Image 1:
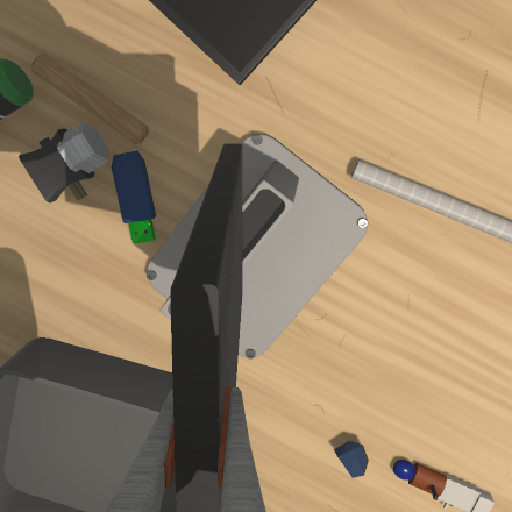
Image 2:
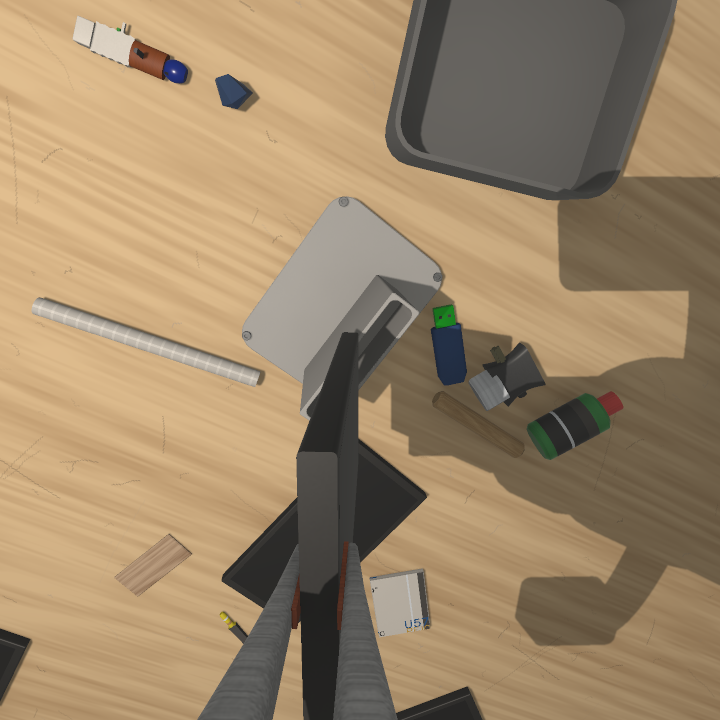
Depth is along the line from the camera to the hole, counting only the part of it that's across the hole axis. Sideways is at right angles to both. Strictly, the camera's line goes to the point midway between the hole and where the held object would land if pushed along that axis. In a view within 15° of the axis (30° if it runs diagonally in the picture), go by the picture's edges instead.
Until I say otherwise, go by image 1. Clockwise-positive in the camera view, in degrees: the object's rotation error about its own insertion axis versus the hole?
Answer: -37°

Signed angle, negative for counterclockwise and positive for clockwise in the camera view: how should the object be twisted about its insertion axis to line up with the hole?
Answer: 37°

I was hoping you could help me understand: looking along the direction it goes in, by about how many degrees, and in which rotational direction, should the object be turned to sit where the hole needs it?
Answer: 37° clockwise

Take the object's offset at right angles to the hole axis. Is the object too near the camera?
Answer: Yes

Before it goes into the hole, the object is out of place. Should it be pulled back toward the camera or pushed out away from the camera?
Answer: Pushed out

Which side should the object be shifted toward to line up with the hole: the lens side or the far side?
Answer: the far side

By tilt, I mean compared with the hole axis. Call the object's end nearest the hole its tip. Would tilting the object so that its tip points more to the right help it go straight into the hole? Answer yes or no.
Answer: yes

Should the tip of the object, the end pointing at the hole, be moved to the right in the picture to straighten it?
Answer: Yes

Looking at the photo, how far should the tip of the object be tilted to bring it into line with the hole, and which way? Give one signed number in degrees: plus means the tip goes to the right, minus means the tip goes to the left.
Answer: 7°
